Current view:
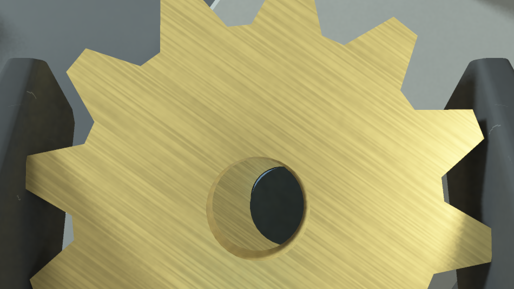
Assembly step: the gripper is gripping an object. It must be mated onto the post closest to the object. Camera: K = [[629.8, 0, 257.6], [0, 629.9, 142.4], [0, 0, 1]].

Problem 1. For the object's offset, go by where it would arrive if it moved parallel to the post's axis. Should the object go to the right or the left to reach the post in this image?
The right
